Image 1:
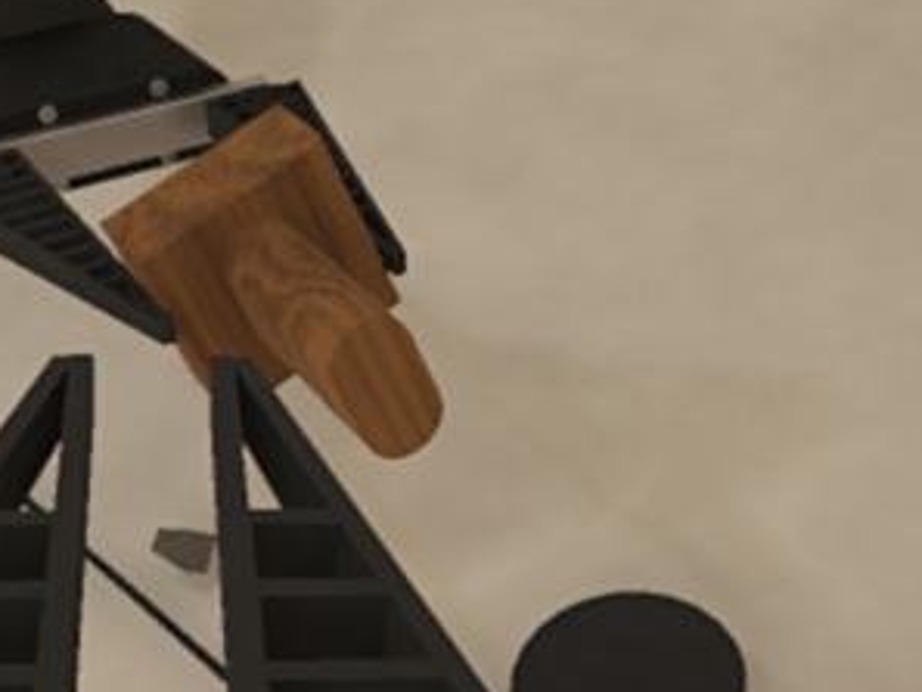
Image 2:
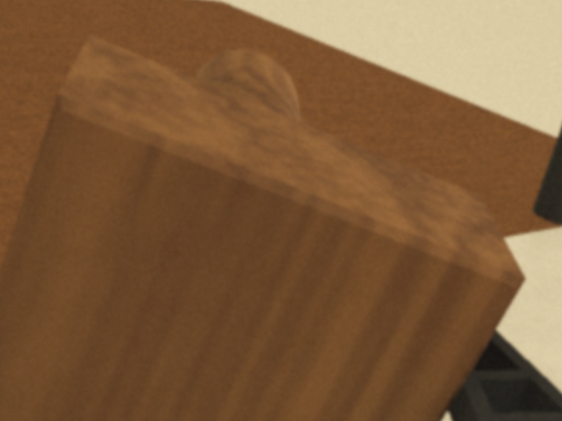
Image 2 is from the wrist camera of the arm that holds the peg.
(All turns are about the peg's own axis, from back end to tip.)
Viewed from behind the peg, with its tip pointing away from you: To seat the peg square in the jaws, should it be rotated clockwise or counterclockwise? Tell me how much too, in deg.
21° counterclockwise

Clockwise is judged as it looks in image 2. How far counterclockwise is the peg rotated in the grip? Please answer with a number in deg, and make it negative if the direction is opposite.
-21
